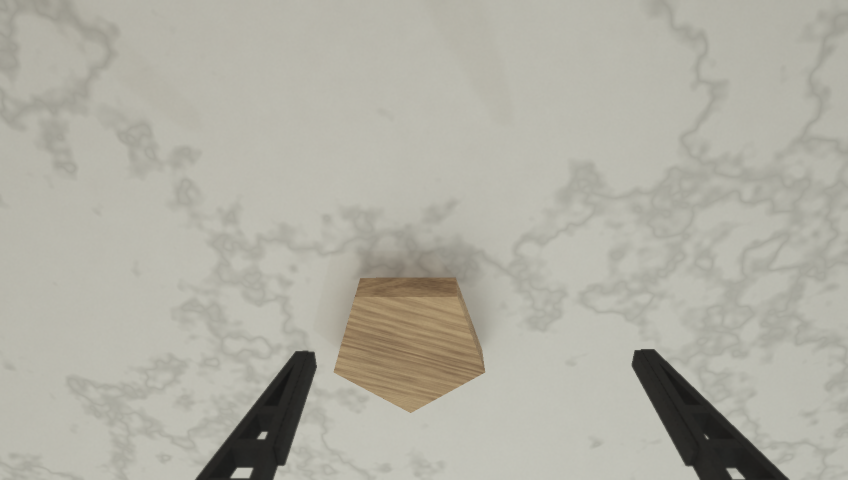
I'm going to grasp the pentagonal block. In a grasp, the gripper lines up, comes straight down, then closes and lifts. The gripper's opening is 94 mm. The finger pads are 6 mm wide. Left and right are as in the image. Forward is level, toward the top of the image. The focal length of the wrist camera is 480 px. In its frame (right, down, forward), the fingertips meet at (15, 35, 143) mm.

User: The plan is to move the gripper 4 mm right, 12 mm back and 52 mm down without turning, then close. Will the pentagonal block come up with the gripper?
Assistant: No

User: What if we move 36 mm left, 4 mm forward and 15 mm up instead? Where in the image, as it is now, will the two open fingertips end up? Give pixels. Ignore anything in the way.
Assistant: (168, 380) and (518, 379)

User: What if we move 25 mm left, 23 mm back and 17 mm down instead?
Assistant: (263, 376) and (529, 375)

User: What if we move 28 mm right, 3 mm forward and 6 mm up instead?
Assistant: (409, 366) and (744, 365)
